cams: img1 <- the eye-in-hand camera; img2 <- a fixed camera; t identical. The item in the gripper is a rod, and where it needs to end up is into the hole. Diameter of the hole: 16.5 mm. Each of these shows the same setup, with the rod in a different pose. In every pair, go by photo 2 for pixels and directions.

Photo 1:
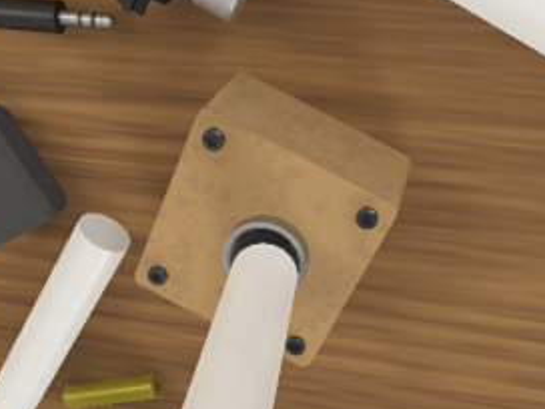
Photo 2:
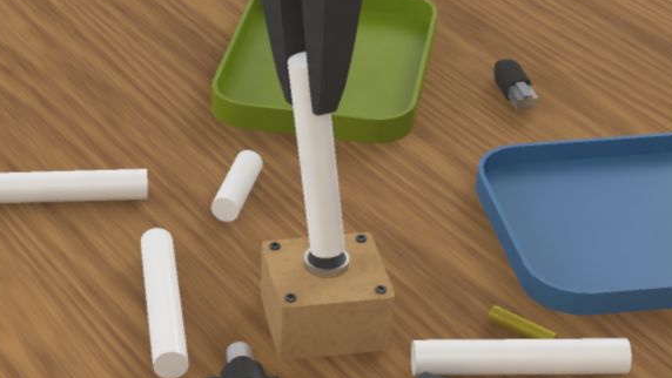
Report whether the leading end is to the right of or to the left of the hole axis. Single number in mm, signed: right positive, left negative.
0.4
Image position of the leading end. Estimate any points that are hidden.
[327, 248]

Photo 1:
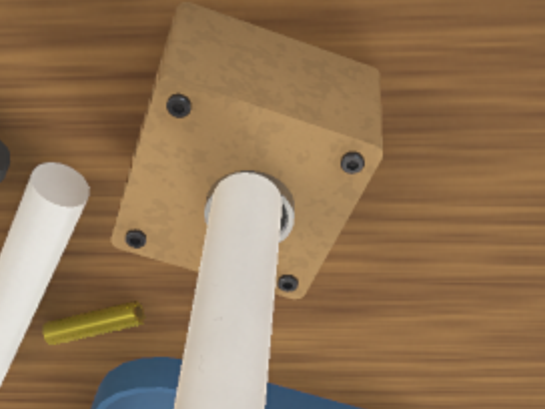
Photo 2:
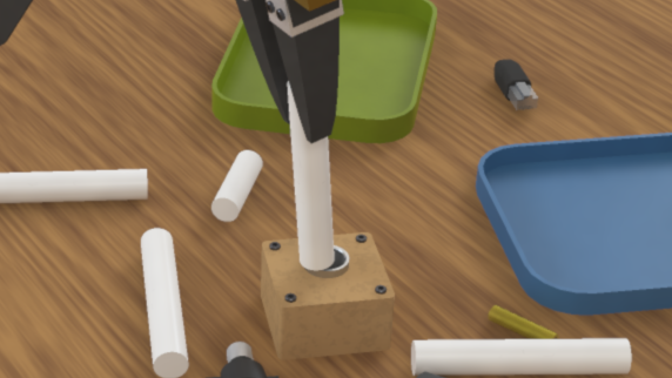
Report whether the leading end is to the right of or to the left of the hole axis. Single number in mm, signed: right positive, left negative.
-4.2
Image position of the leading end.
[317, 259]

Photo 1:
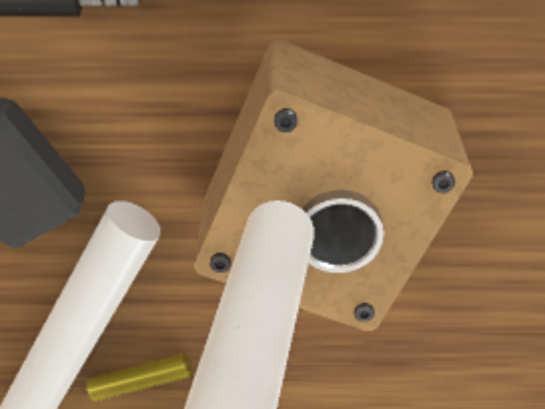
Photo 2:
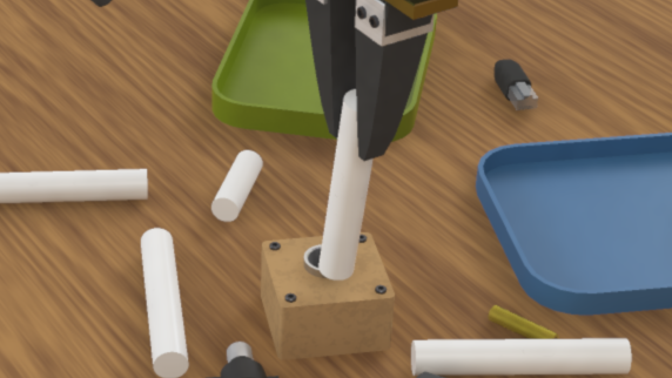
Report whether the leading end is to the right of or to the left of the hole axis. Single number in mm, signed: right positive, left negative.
4.5
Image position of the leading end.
[336, 267]

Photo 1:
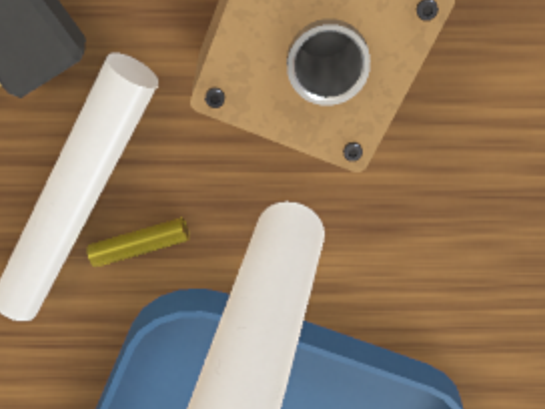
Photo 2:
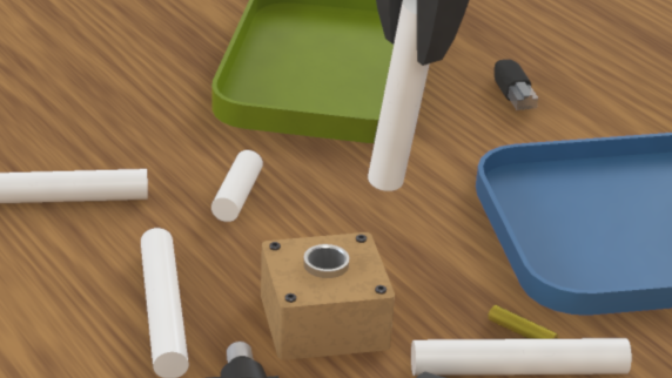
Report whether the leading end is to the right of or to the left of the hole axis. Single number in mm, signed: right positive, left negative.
23.4
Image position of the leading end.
[385, 178]

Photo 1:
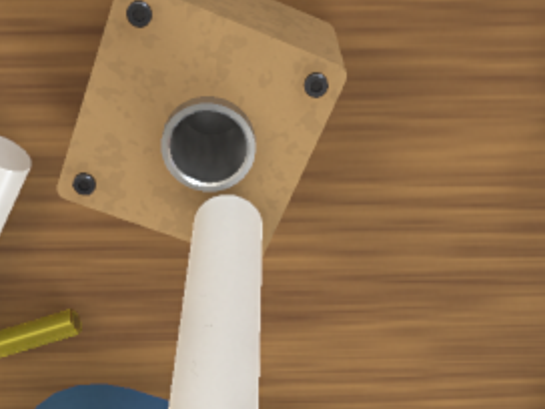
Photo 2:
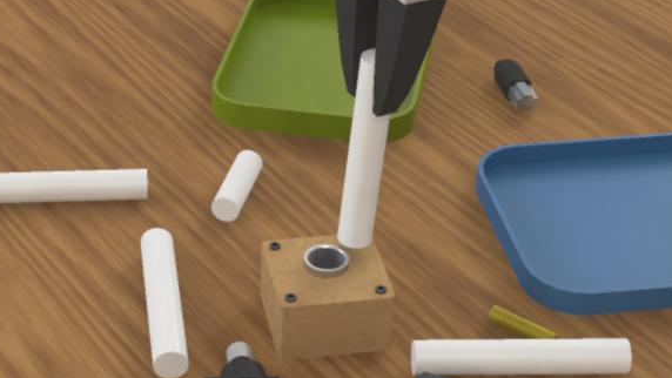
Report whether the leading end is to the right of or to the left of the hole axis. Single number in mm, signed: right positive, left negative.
11.8
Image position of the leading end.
[354, 238]
